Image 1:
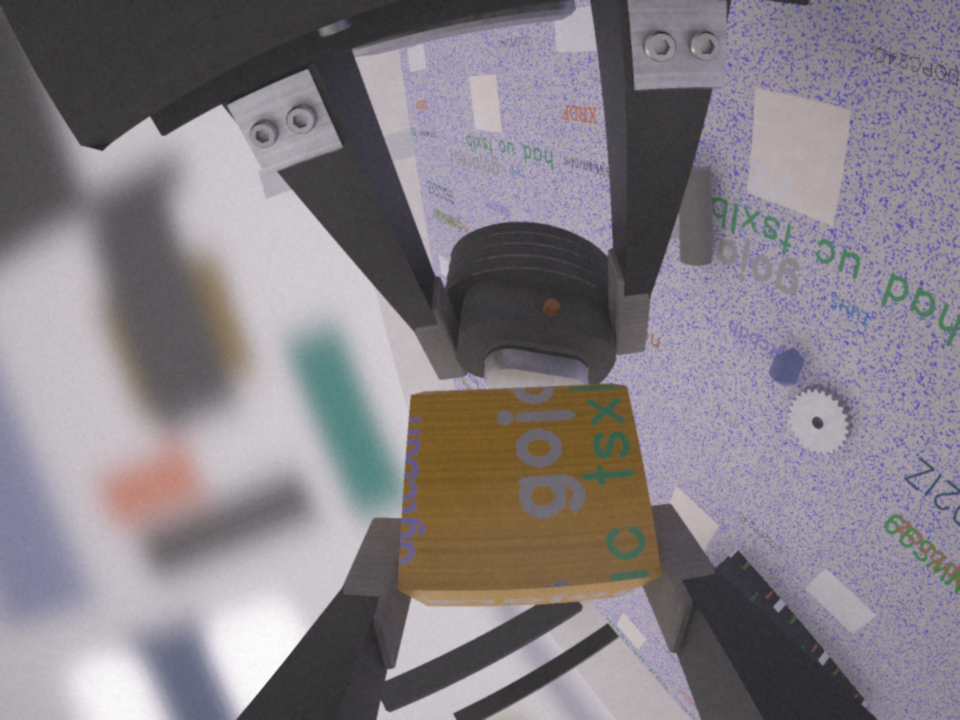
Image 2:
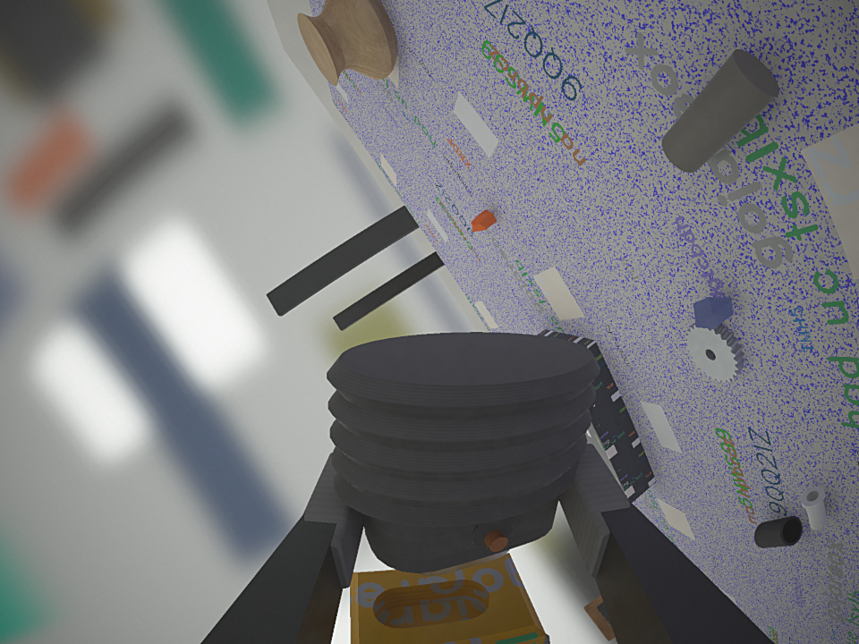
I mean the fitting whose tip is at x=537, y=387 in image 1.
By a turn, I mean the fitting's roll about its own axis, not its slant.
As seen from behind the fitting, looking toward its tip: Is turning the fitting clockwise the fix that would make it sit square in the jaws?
Yes
